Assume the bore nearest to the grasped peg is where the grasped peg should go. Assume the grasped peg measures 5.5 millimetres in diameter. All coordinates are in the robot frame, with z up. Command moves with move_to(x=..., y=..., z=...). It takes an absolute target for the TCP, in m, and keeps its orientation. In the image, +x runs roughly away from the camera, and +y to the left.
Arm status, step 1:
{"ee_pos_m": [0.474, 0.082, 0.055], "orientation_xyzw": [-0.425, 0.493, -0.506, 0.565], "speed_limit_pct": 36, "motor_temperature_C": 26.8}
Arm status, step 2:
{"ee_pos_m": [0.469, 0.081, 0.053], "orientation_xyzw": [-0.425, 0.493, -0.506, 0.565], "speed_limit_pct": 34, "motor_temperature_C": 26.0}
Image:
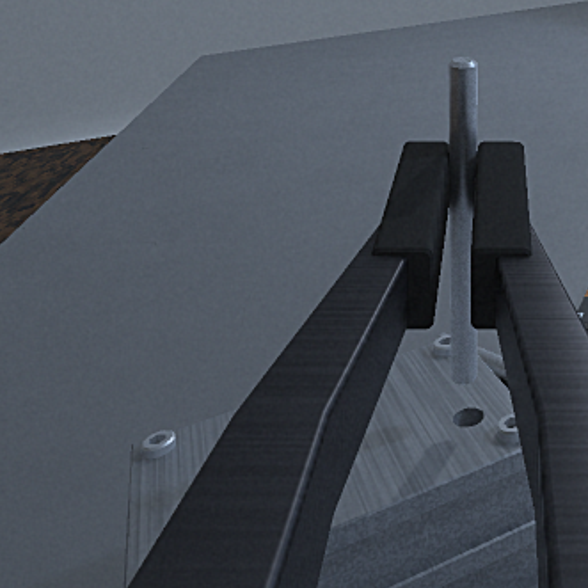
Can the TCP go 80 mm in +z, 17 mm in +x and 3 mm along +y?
move_to(x=0.486, y=0.084, z=0.133)
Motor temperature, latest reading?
26.0 C
